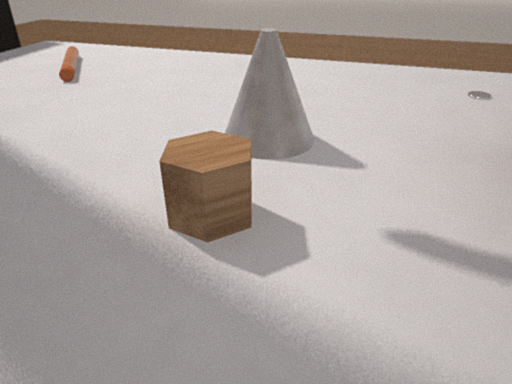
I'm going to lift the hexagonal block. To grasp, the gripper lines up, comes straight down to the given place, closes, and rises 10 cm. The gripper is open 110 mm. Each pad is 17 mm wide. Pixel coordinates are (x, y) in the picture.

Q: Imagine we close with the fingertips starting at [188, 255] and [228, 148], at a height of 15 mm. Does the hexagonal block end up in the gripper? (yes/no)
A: yes
